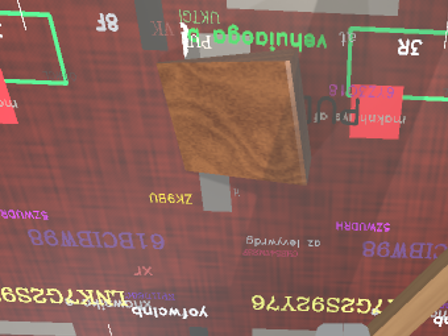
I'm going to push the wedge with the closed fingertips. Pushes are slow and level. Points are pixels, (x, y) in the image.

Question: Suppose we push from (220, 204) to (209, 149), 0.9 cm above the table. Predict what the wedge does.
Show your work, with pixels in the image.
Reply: In the image, it goes mostly up.
The center of mass is at (253, 117).
The push's line passes left of the center of mass.
Pushing up, left of the center of mass, turns it clockwise.
Answer: It slides, and turns clockwise by about 15° (seen from above).
